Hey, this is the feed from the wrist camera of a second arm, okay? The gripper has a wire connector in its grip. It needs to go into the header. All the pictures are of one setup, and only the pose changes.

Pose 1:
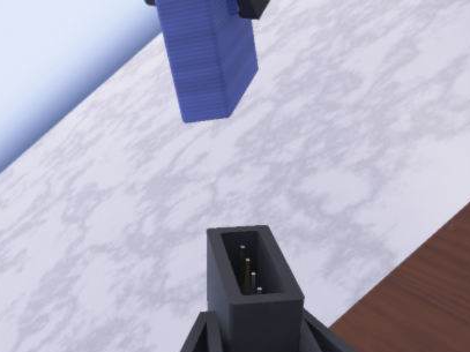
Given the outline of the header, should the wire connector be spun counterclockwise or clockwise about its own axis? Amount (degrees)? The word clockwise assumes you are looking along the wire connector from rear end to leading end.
Counterclockwise, 22°
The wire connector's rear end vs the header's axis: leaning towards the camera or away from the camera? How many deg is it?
Towards, 2°
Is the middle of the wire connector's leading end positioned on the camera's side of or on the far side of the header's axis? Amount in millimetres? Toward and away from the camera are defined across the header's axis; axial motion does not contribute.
Far side, 4.9 mm

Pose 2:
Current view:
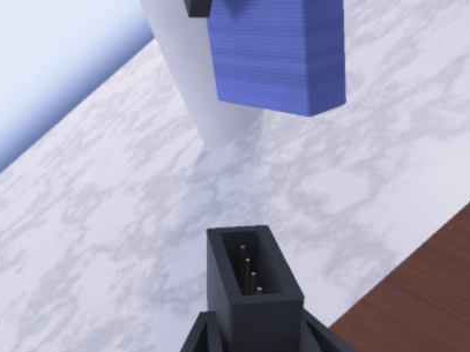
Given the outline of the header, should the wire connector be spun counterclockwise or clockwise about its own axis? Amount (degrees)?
Clockwise, 26°
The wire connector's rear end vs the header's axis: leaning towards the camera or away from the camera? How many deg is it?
0°
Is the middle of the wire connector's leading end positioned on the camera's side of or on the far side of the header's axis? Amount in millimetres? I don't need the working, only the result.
Far side, 4.6 mm

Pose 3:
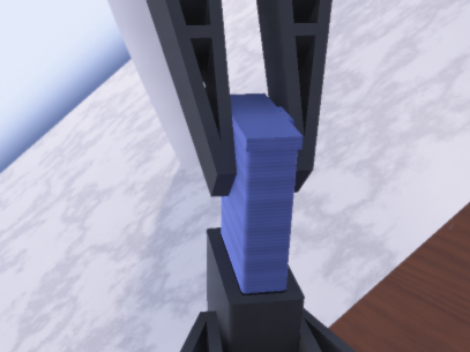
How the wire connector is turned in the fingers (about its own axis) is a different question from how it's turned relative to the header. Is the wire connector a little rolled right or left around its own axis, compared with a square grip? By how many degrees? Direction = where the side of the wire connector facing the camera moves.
0°
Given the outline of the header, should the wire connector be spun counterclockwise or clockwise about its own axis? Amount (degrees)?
0°
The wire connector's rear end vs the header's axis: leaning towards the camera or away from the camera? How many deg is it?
0°
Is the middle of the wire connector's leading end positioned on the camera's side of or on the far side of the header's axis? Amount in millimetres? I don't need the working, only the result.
0.0 mm

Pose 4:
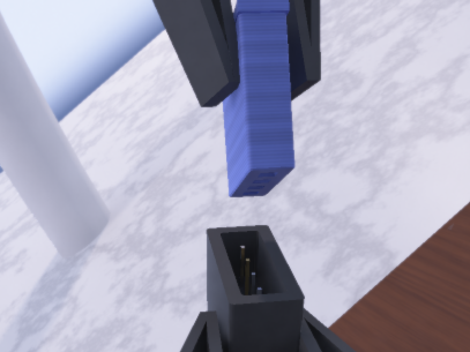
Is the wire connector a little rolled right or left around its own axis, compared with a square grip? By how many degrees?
Left, 23°
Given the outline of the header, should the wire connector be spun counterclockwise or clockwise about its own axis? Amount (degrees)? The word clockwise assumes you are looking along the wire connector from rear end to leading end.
Counterclockwise, 1°
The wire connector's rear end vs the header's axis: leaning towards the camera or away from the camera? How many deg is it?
Away, 31°
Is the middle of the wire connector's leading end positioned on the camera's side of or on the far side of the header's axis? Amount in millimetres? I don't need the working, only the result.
Far side, 6.5 mm

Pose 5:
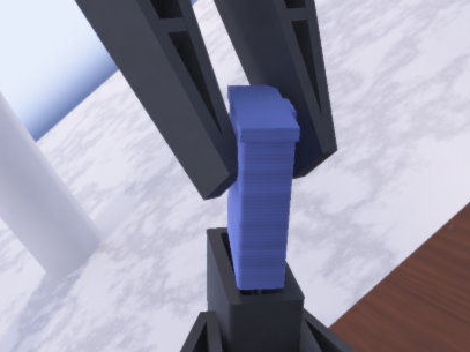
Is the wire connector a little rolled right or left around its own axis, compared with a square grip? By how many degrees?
Left, 29°
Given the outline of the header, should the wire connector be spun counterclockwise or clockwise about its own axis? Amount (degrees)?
Counterclockwise, 5°
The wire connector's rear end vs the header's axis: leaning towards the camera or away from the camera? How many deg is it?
0°
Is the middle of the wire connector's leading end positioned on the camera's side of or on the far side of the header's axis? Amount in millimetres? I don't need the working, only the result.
Camera's side, 2.2 mm
